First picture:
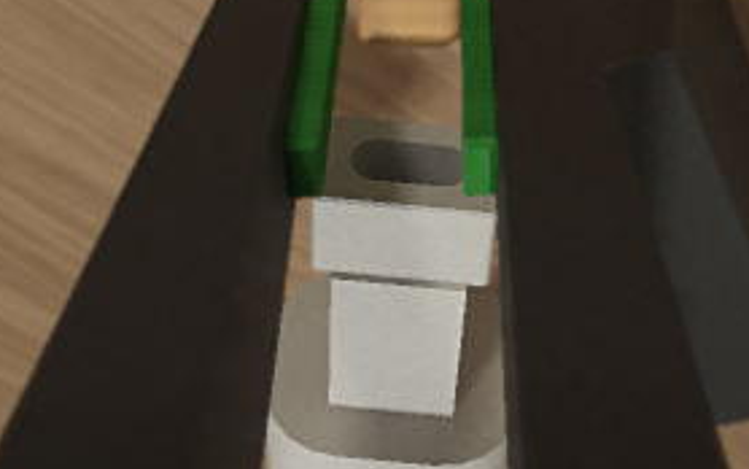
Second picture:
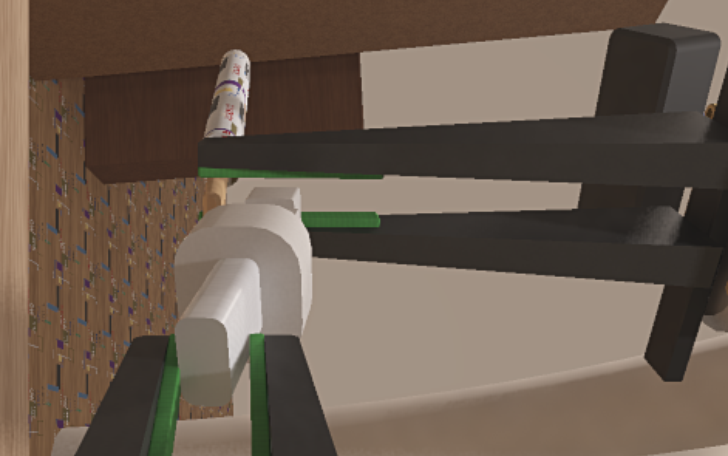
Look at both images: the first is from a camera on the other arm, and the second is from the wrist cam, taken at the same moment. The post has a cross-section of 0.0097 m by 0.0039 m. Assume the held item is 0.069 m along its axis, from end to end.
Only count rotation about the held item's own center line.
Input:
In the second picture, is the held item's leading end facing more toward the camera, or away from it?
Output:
away

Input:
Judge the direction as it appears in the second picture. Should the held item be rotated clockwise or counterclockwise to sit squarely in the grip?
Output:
clockwise
